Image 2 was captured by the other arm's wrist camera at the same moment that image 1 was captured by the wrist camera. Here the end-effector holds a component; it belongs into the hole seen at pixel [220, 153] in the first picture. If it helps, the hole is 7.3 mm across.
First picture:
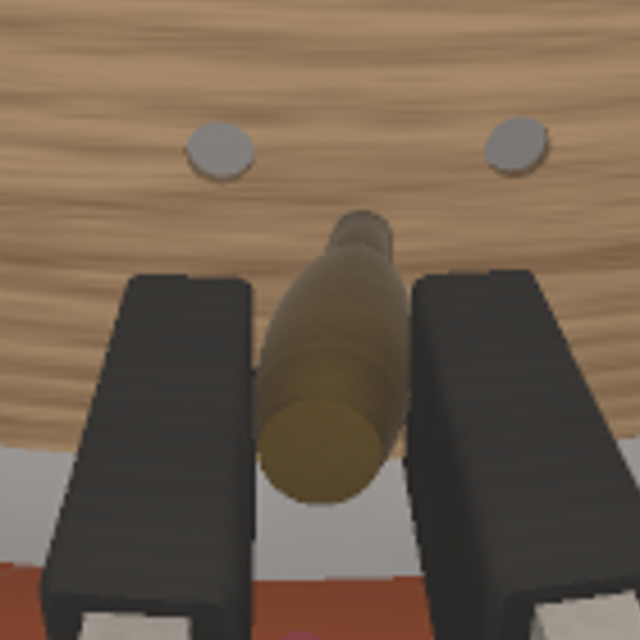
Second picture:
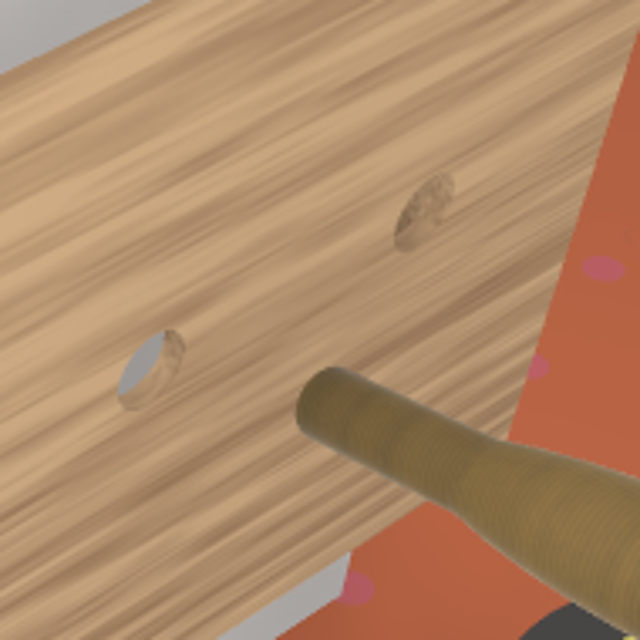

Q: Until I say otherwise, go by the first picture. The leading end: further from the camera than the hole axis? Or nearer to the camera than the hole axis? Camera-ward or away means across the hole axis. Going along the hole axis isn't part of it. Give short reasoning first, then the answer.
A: The first picture: leading end at (362, 239), hole at (220, 153)
The second picture: leading end at (323, 401), hole at (151, 371)
Let g be the gap along the axis, d the offset away from the first picture's camera, and s the offset to the right in the first picture
s ≈ 14.6 mm
In the first picture it looks 6.9 mm out along the axis: 0.37 g + 0.91 d - 0.16 s = 6.9
In the second picture it looks 13.5 mm out along the axis: 0.85 g + 0.4 d + 0.34 s = 13.5
Solving: g = 6.5 mm, d = 7.5 mm
=> further
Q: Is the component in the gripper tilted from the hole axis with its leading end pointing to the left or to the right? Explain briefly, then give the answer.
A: Leading end at (362, 239)
50 mm back along its center line: (330, 401)
If it were straight, that would be at (419, 572)
The difference has a component of 89.9 px to the left
At about 17.08 px/mm, that's 89.9 / 17.08 = 5.3 mm
Its rear end leans asin(5.3 / 50) = 6° that way, so its leading end points to the right
=> right
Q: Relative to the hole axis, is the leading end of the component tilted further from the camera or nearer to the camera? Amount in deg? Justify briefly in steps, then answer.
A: Leading end at (362, 239)
50 mm back along its center line: (330, 401)
If it were straight, that would be at (419, 572)
The difference has a component of 155.6 px nearer to the camera
At about 11.96 px/mm, that's 155.6 / 11.96 = 13.0 mm
Its rear end leans asin(13.0 / 50) = 15° that way, so its leading end points further from the camera
=> further, 15°
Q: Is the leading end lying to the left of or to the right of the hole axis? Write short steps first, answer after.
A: Leading end at (362, 239), hole at (220, 153)
Gap along the axis ≈ 6.4 mm
Pushed straight in, it lands at (357, 214)
Its miss has a component of 136.9 px to the right
Scale that way ≈ 9.35 px/mm
Offset = 136.9 / 9.35 = 14.6 mm
=> right
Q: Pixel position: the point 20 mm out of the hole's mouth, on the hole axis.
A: (207, 234)
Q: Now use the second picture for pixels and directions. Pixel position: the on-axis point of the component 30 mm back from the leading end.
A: (598, 537)
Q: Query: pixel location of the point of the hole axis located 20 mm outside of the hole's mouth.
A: (332, 502)
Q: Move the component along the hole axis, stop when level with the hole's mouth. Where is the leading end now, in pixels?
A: (269, 364)
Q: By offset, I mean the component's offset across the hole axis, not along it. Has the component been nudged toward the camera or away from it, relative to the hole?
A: Away from it
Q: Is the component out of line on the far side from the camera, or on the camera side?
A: On the far side from the camera, 15.4 mm.
